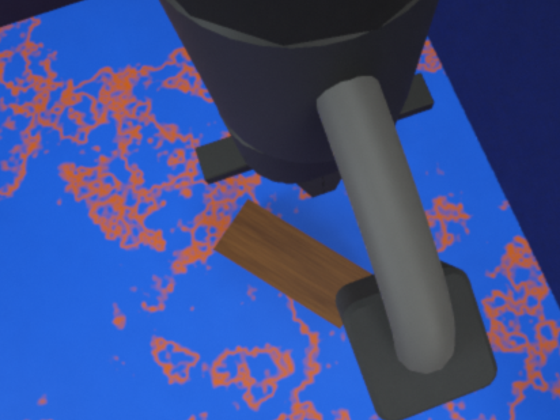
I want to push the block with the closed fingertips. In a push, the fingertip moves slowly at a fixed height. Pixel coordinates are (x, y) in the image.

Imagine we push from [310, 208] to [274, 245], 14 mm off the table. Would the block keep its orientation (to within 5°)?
No.
